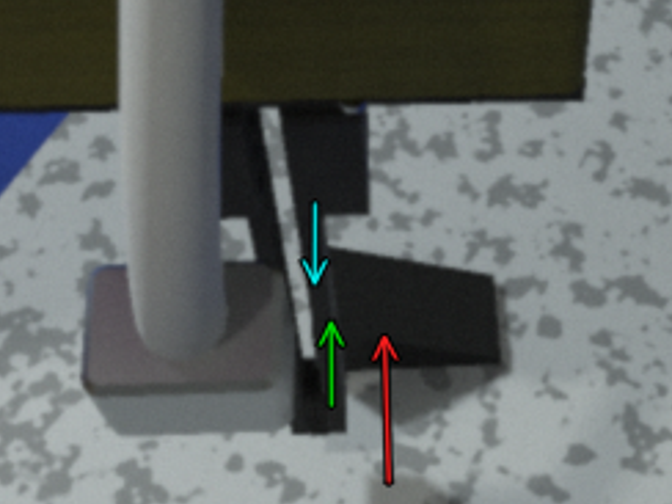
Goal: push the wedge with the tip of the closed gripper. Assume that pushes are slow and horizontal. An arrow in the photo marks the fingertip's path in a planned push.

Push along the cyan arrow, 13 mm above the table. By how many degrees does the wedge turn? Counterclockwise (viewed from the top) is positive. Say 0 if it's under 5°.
20
